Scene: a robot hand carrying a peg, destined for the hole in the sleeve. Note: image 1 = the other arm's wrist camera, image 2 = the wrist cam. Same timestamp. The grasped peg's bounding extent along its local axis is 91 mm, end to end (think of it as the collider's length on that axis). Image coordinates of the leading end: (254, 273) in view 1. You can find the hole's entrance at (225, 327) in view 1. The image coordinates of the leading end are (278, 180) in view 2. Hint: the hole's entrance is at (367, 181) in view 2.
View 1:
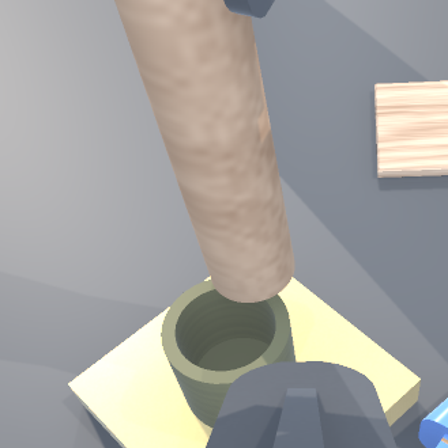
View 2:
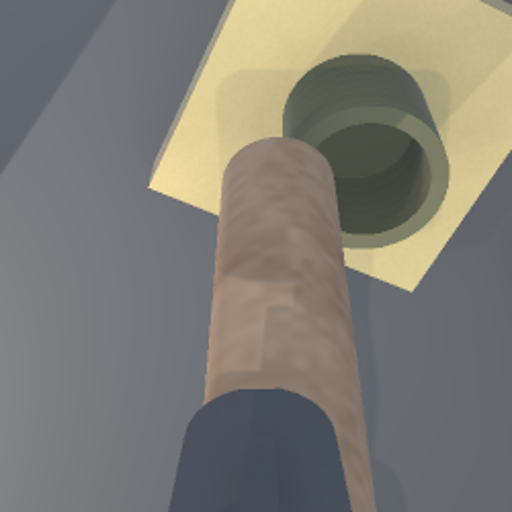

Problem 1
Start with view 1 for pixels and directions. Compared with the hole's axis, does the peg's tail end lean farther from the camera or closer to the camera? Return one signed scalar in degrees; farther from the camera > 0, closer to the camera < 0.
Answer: 1.5

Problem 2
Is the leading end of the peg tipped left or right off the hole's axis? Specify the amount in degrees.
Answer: Right, 1.9°

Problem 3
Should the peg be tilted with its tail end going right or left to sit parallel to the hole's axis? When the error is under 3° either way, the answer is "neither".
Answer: neither

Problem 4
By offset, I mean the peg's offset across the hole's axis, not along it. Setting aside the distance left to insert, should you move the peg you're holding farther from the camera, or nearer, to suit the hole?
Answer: Nearer
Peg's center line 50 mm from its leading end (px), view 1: (208, 100)
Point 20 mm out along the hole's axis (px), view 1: (209, 274)
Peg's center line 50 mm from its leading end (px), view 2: (282, 369)
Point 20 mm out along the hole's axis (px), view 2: (379, 239)
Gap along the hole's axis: 0.5 mm
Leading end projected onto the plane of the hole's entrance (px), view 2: (278, 179)
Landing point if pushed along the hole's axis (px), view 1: (254, 275)
